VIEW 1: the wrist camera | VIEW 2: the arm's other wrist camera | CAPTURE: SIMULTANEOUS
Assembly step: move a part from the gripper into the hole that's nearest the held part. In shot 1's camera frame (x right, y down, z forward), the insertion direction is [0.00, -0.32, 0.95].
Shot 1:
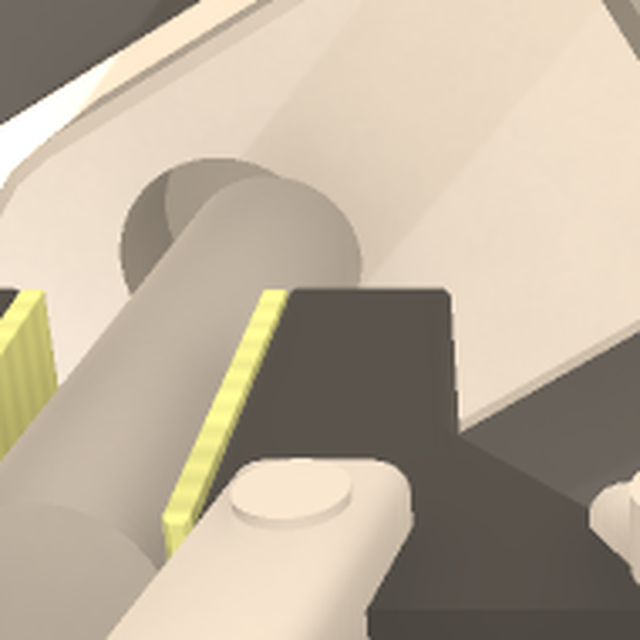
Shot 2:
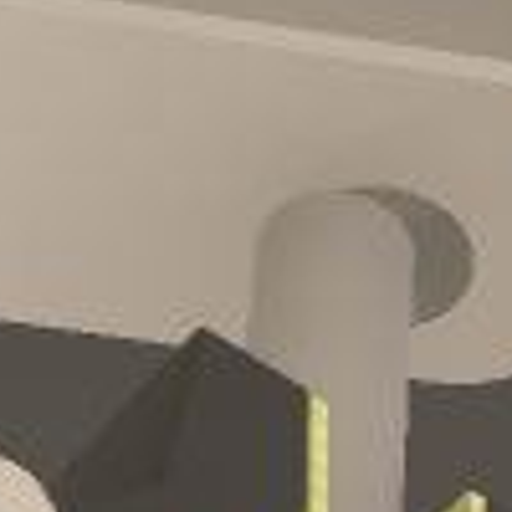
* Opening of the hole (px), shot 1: (225,259)
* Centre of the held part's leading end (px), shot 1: (274,259)
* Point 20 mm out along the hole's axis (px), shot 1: (142,370)
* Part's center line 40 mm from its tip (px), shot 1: (87,553)
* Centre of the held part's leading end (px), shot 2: (334,254)
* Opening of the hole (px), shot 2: (379,260)
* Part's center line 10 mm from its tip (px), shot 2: (326,356)
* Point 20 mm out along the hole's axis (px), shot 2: (358,474)
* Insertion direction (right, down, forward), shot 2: [0.06, -0.79, 0.62]
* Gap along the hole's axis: 1.5 mm
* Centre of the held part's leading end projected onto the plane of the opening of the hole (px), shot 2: (336,239)
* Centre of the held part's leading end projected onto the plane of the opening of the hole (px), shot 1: (279,252)

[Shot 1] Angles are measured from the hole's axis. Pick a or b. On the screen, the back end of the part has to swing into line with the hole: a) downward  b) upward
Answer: b

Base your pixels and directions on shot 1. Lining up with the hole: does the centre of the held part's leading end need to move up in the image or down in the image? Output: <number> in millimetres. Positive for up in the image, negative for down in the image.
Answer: -0.5
